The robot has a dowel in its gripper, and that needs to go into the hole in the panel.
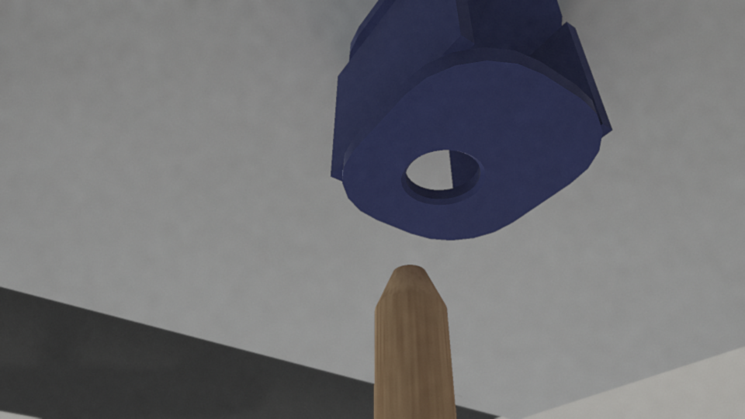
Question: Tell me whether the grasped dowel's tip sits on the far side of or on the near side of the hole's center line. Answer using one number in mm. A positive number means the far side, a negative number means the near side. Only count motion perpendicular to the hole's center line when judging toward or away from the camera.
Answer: 7.5
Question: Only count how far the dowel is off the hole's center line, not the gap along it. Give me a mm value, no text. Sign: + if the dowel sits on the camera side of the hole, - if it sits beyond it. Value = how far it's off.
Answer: -7.5
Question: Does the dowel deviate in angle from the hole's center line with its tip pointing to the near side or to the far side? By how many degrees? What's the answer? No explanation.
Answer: 0°
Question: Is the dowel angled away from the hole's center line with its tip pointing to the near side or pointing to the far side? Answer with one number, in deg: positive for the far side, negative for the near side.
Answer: 0
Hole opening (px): (443, 179)
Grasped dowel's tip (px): (409, 273)
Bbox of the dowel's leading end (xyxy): [392, 264, 426, 282]
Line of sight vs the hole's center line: 50°
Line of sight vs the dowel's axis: 59°
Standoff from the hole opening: 17.4 mm
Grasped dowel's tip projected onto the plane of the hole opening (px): (406, 204)
